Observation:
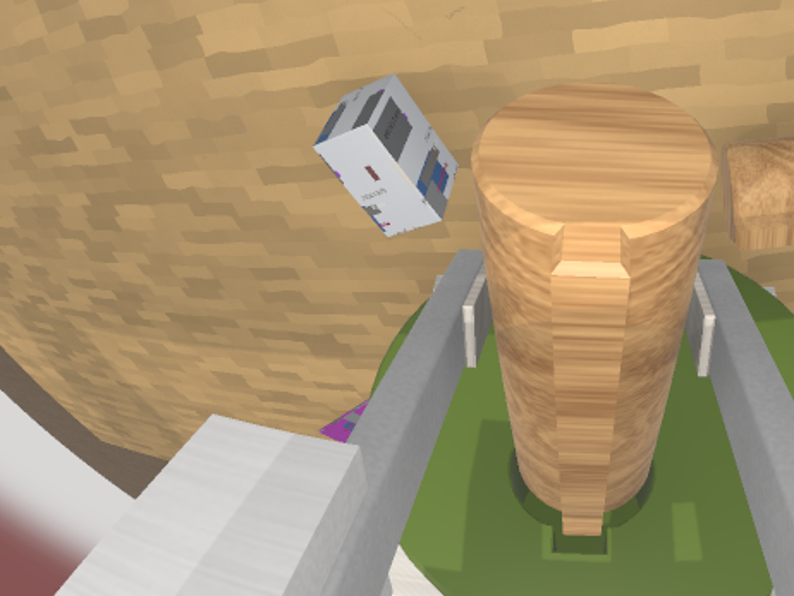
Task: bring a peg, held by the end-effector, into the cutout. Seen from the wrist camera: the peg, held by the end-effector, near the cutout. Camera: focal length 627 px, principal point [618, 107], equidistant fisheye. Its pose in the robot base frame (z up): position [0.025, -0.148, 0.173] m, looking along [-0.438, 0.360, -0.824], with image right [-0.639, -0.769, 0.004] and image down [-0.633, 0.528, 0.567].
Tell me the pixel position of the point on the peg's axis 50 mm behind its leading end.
[587, 358]

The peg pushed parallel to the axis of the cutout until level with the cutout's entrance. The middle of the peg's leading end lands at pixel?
[583, 467]

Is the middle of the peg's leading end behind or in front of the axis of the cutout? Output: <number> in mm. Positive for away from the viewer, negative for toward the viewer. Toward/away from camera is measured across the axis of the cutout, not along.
0.0

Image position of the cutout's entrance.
[582, 467]

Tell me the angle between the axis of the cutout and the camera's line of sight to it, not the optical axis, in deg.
23 degrees

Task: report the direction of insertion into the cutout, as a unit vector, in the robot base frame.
[-0.73, 0.68, 0.00]

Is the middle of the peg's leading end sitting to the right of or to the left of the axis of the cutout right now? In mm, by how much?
Right, 0.5 mm

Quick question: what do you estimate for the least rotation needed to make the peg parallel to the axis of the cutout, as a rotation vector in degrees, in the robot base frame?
[0, 0, 0]

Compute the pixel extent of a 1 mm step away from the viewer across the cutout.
3.2

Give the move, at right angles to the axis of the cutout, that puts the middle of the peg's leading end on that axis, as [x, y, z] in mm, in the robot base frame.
[0.3, 0.4, 0.0]

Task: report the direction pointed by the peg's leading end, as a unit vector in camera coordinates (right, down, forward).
[-0.06, 0.82, 0.57]

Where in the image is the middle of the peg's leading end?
[584, 456]
